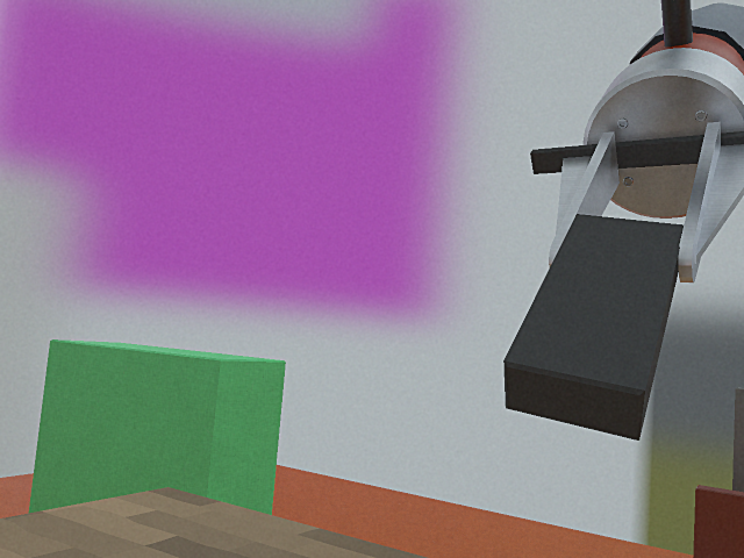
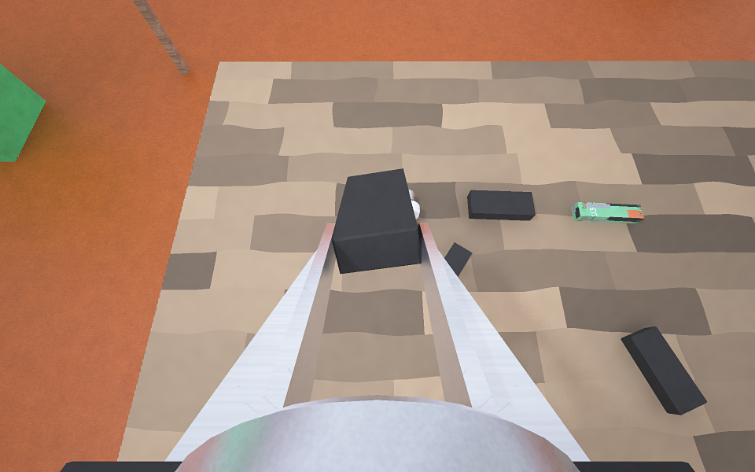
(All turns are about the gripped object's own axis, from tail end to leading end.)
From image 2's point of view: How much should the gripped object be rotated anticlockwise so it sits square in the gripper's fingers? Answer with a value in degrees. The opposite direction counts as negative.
-9
